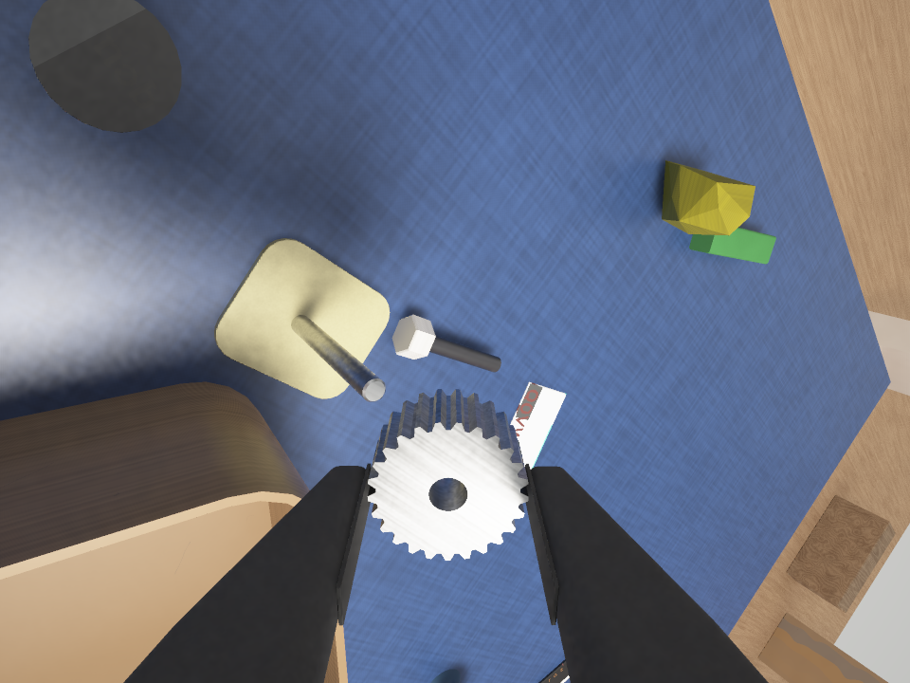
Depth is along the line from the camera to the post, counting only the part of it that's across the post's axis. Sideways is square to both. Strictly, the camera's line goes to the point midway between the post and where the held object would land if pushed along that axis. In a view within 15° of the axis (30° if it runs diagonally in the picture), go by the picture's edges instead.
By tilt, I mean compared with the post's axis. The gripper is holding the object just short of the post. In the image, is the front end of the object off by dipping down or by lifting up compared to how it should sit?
up
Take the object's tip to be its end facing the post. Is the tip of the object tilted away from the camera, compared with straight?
Yes
